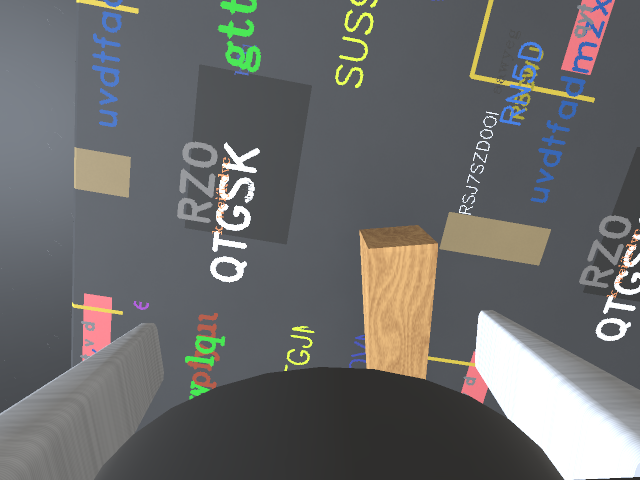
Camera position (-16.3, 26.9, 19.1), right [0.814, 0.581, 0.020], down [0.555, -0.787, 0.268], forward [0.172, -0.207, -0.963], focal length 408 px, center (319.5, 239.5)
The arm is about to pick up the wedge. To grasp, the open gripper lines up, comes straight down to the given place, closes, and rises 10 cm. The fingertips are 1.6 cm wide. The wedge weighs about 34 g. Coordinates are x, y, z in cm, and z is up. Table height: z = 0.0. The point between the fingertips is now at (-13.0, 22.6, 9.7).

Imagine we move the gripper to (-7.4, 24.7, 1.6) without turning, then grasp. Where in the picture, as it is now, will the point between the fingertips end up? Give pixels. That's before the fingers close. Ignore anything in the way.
(441, 280)

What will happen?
It's held firmly, and lifts cleanly.
